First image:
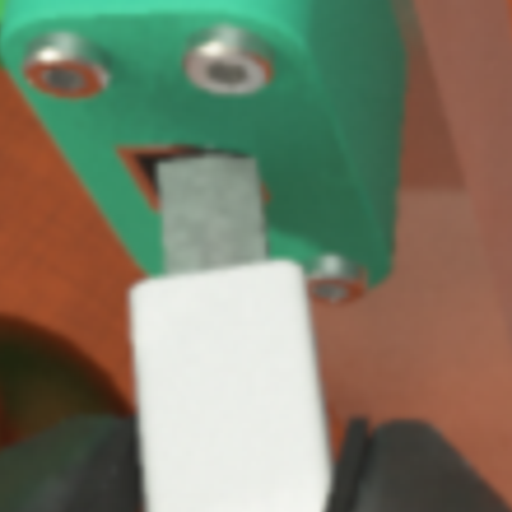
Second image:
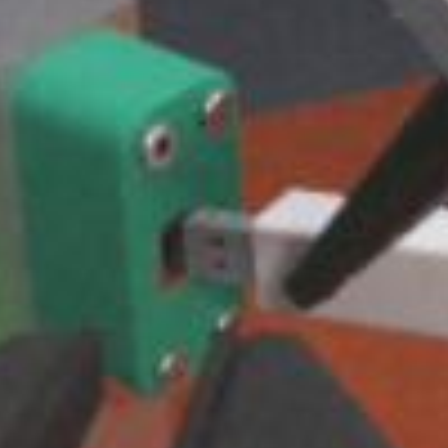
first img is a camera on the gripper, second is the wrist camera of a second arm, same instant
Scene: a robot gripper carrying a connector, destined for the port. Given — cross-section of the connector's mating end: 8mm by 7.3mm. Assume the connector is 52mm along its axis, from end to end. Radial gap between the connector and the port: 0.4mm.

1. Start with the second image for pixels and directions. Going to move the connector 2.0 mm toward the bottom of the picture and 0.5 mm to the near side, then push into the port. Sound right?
Not yet. Tilt the connector's tail end 14° toward the bottom of the picture and 5° to the near side, pivoting on its tip. Roll it 6° counterclockwise, as seen from its tail end. Then make that move, and slide it straight in.
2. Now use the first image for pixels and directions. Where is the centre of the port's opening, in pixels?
(196, 178)
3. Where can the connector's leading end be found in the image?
(212, 185)
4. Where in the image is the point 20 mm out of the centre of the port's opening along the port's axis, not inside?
(167, 419)
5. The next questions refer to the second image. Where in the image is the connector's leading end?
(197, 238)
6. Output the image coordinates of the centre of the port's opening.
(182, 247)
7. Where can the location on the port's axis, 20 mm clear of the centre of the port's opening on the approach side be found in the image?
(294, 299)
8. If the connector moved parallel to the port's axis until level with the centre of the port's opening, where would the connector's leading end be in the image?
(190, 234)
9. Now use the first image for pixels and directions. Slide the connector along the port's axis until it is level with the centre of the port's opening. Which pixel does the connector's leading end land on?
(214, 171)
